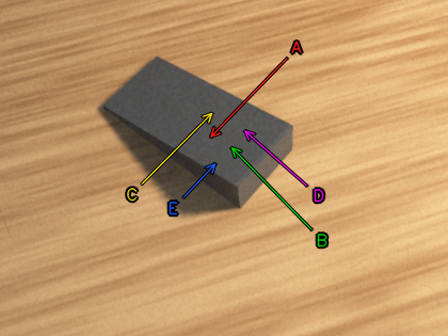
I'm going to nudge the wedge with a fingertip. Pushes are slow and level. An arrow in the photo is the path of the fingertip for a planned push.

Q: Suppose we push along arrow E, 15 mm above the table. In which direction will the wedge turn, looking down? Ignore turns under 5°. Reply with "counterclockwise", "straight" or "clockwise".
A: counterclockwise
